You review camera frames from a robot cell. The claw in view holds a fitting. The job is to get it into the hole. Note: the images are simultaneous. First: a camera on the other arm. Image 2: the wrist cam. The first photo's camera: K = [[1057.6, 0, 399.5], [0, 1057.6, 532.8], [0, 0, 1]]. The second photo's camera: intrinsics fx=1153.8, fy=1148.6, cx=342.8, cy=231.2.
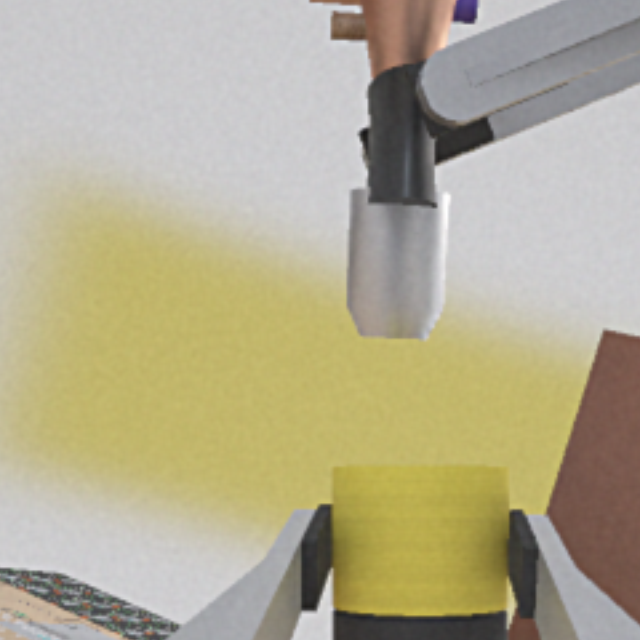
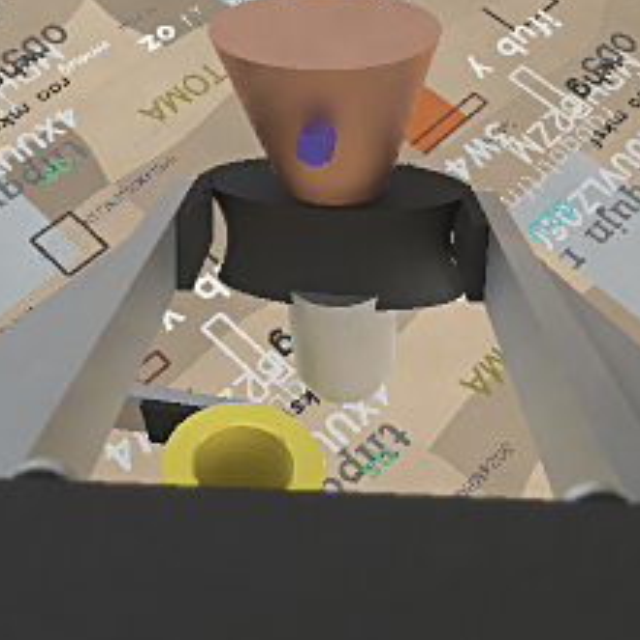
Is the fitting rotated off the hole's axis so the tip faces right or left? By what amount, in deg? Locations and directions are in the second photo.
10 degrees right
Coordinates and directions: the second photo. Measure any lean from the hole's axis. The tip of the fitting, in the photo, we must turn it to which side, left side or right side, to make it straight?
left
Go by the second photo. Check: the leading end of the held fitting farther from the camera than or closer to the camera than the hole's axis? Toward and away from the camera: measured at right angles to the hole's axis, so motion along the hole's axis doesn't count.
farther
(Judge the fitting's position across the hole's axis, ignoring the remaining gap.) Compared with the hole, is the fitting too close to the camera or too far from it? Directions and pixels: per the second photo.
Too far
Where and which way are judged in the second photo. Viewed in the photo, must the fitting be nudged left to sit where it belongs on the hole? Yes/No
Yes
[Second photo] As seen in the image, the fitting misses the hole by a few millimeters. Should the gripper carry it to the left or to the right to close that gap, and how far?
To the left, 17.3 mm
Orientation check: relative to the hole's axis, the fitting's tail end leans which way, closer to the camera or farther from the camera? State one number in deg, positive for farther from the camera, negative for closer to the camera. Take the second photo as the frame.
-1
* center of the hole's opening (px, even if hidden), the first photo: (420, 467)
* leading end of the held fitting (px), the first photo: (393, 337)
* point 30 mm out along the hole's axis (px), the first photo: (420, 304)
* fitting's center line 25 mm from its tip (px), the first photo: (398, 207)
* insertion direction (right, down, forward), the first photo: [0.00, 1.00, 0.04]
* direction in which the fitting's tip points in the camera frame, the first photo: [-0.05, 0.98, 0.20]
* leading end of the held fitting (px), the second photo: (346, 377)
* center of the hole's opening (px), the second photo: (244, 462)
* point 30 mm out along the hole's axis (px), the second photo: (255, 360)
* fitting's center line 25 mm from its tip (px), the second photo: (340, 280)
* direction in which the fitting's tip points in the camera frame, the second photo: [0.05, 0.77, 0.64]
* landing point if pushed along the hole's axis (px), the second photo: (330, 466)
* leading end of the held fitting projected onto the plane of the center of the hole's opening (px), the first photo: (392, 469)
